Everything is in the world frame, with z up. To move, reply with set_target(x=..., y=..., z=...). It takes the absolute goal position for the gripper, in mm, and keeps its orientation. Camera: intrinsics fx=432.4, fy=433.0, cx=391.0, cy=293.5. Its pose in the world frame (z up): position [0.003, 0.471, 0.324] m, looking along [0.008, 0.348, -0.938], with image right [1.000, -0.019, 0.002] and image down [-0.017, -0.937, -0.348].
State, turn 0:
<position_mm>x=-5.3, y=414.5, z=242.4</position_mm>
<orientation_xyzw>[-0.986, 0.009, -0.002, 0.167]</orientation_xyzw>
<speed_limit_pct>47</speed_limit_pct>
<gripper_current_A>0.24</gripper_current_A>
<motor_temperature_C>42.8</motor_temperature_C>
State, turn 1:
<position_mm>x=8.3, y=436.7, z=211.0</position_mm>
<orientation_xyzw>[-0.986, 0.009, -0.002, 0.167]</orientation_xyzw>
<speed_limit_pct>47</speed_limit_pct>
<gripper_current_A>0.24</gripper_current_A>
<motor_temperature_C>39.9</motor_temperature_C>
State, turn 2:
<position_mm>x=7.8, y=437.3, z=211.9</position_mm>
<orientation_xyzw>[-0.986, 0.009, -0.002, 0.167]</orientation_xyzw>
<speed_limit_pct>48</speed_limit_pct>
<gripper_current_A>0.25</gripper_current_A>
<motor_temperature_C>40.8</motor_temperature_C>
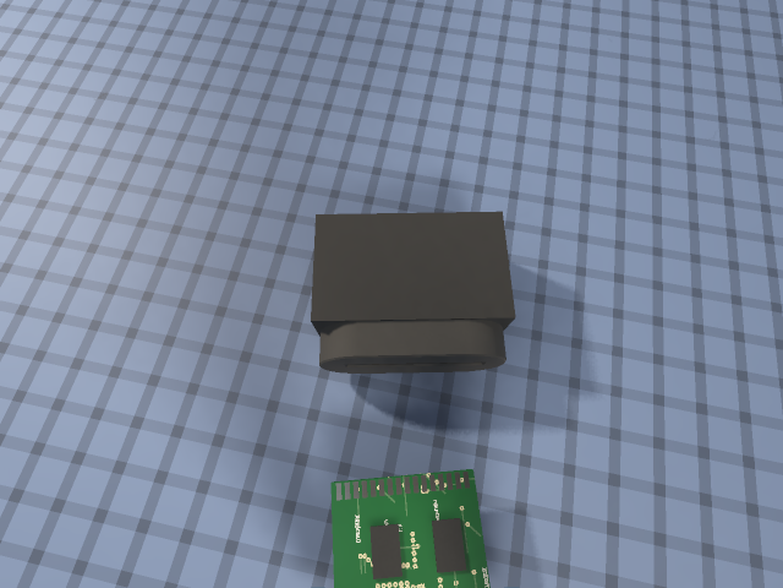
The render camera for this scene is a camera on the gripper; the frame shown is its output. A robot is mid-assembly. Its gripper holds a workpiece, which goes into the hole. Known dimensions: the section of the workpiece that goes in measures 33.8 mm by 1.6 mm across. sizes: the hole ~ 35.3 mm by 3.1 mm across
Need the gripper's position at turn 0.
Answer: x=-5.3, y=414.5, z=242.4
